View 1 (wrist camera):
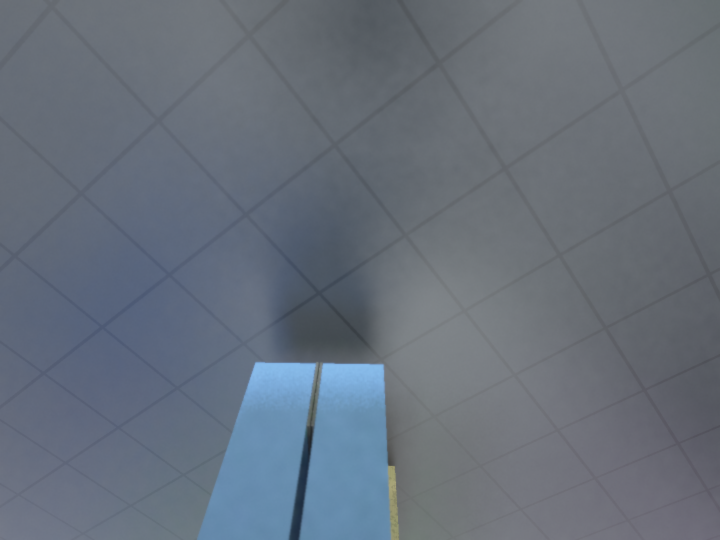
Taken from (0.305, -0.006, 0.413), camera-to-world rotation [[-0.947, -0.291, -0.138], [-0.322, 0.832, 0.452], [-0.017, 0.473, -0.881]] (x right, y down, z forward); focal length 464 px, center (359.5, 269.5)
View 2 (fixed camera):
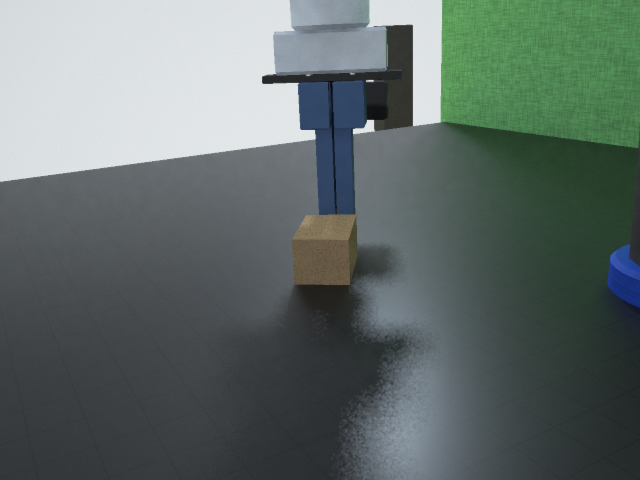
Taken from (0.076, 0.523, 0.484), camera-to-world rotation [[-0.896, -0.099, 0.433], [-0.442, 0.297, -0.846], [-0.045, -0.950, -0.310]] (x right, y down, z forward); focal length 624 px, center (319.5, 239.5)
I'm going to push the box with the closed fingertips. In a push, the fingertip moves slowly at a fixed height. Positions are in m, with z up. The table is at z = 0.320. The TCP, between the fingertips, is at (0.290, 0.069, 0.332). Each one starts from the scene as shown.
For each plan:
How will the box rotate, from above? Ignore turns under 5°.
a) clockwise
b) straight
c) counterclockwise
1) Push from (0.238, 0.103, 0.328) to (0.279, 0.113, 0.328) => c
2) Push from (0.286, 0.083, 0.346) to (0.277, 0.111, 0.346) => b
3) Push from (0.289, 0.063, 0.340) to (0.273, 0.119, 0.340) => b
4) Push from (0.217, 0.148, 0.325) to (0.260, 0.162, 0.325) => a
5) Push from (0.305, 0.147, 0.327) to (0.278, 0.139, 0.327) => b
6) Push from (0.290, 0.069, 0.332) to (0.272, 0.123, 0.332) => b
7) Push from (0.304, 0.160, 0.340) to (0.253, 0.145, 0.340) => c
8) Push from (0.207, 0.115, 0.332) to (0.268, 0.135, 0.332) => b
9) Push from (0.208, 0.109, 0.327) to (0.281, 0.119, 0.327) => c
